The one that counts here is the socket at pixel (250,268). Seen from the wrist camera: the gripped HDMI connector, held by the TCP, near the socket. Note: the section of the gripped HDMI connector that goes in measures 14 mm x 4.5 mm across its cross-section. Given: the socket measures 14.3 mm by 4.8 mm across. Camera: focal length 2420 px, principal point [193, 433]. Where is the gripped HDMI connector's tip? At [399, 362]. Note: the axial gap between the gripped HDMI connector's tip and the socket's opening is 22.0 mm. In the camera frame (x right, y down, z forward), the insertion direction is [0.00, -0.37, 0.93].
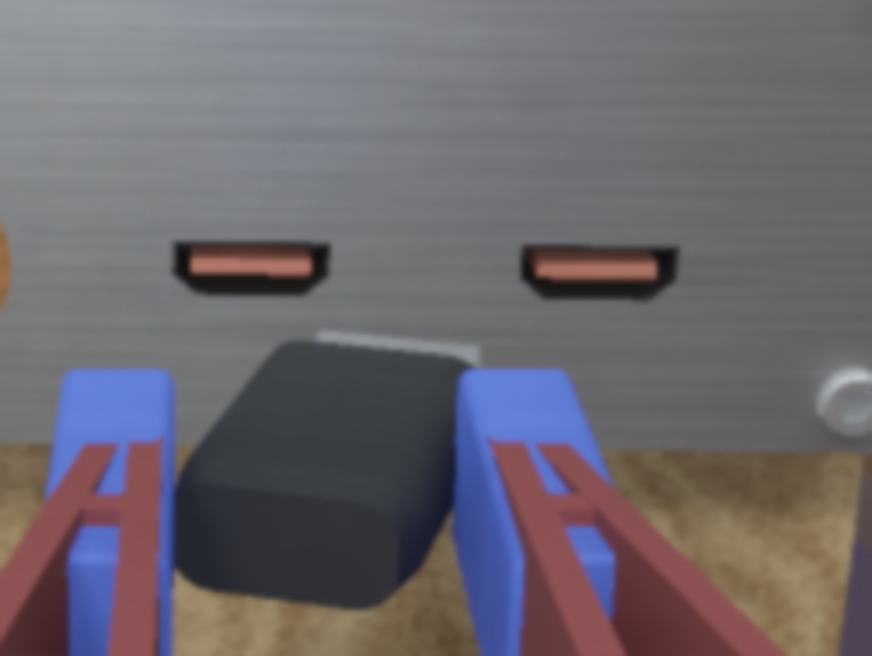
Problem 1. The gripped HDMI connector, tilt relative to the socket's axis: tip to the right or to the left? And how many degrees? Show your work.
Tip at [399, 362]
30 mm back along its center line: [311, 499]
If it were straight, that would be at [432, 499]
The difference has a component of 119.3 px to the left
At about 13.34 px/mm, that's 119.3 / 13.34 = 8.9 mm
Its rear end leans asin(8.9 / 30) = 17° that way, so its tip points to the right
So: 17° right
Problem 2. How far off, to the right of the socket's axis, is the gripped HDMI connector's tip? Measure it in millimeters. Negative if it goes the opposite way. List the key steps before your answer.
Tip at [399, 362], socket at [250, 268]
Gap along the axis ≈ 22.0 mm
Pushed straight in, it lands at [380, 282]
Its miss has a component of 126.1 px to the right
Scale that way ≈ 10.58 px/mm
Offset = 126.1 / 10.58 = 11.9 mm
So: +11.9
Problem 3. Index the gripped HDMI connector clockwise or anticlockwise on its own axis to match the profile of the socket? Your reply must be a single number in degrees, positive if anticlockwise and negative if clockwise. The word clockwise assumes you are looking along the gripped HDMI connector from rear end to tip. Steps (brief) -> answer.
Across its tip, its midline runs from [321, 353] to [480, 370]
Matched to the socket, that would run from [321, 352] to [479, 371]
So it's rolled about 1° anticlockwise
So: -1
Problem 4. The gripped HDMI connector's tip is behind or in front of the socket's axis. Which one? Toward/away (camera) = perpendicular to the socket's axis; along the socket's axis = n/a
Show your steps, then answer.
Tip at [399, 362], socket at [250, 268]
Gap along the axis ≈ 22.0 mm
Pushed straight in, it lands at [380, 282]
Its miss has a component of 34.9 px away from the viewer
Scale that way ≈ 10.05 px/mm
Offset = 34.9 / 10.05 = 3.5 mm
So: behind
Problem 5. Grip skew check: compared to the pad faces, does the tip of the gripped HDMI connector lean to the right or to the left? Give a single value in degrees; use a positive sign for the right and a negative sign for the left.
+17
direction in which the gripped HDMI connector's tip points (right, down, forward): [0.30, -0.37, 0.88]
